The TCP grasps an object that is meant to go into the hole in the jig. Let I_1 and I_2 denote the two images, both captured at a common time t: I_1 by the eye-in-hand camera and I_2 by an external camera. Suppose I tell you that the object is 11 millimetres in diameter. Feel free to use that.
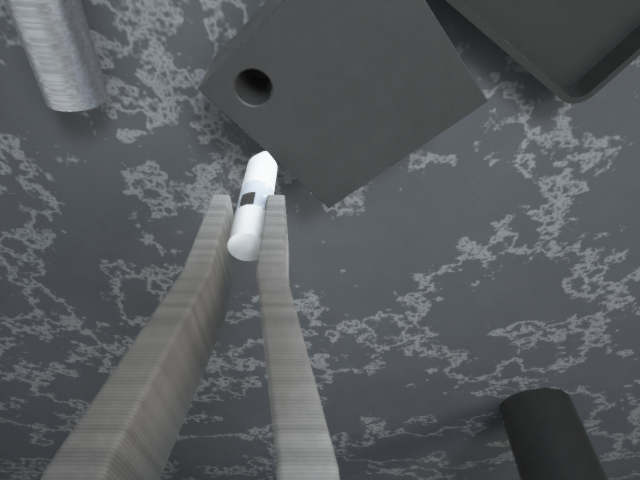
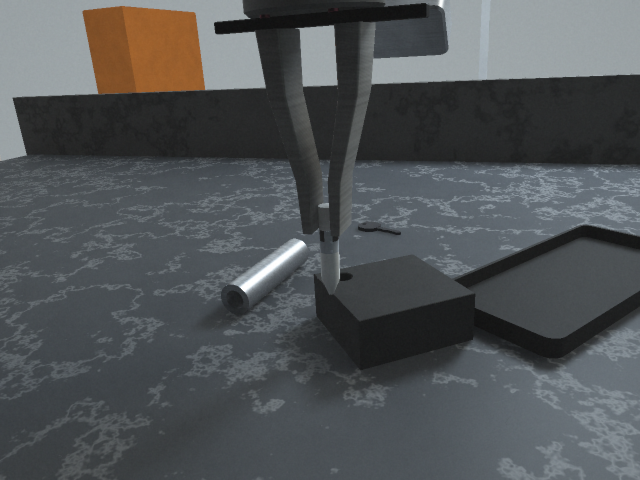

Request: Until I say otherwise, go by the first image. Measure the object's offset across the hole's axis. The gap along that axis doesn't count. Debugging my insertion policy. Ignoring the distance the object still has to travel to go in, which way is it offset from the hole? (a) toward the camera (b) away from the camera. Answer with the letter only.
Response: b
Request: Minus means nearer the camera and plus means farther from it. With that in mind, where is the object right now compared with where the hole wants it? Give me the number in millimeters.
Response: +24.2 mm
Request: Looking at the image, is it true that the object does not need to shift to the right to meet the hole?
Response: Yes
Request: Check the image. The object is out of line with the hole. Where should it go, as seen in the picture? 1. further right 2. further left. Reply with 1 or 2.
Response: 2
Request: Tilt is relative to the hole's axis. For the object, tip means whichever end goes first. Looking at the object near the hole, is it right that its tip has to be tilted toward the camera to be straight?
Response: Yes
